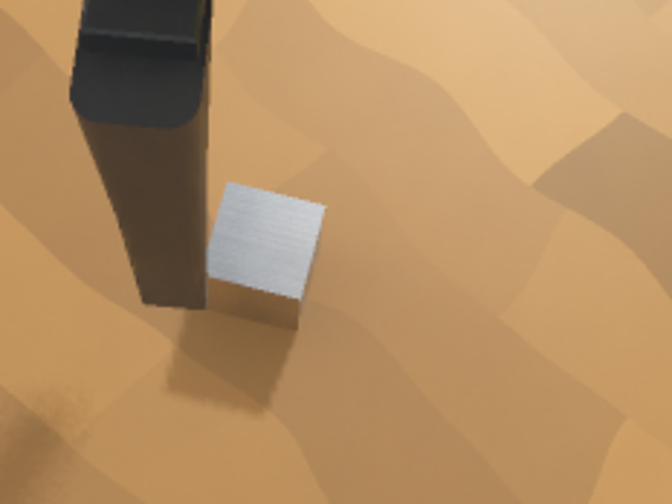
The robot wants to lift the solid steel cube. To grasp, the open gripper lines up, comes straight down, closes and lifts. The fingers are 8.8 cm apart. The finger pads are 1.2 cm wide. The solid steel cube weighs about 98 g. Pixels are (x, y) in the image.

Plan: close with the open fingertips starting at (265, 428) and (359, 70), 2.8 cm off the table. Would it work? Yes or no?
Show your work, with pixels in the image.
Way in: clear.
Between the pads: nothing. They close 0.4 cm short of it.
Answer: No
